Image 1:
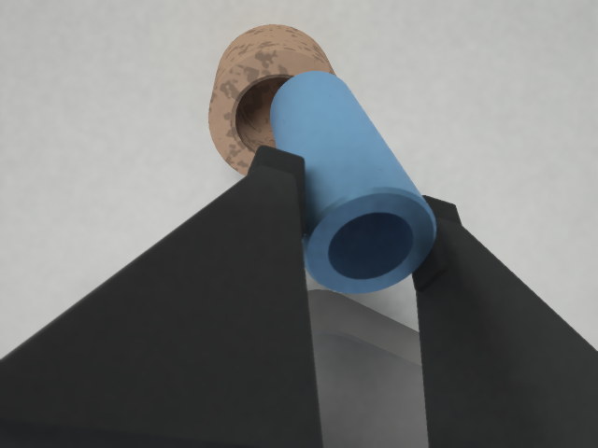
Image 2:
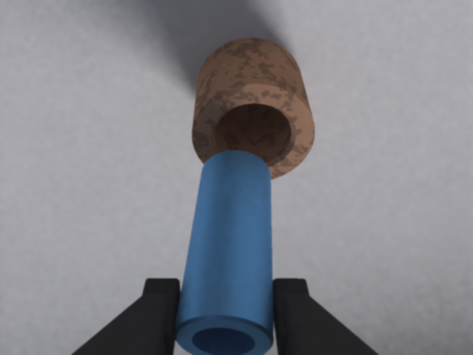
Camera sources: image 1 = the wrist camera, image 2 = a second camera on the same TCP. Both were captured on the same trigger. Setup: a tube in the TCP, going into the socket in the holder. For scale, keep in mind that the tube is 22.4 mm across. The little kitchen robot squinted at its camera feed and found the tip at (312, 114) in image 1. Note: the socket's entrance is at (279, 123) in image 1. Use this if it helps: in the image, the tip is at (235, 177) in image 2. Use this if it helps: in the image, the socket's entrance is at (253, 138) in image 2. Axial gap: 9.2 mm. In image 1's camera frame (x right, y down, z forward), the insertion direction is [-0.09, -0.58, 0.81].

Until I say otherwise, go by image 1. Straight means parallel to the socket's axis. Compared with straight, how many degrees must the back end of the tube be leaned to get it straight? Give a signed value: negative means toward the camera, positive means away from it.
-2°

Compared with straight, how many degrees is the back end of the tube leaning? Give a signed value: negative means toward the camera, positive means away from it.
+2°

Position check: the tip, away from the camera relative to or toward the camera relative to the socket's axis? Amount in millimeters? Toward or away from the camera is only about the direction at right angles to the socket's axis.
toward, 4.3 mm

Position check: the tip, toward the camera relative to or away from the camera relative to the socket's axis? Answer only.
toward

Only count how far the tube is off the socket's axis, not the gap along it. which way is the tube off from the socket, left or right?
right
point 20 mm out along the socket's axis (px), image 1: (283, 155)
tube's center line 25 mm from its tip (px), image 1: (333, 161)
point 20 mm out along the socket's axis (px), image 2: (256, 181)
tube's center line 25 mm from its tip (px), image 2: (231, 239)
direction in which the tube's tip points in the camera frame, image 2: [0.06, -0.69, 0.72]
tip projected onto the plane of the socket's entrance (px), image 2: (235, 158)
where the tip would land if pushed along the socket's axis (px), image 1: (309, 101)
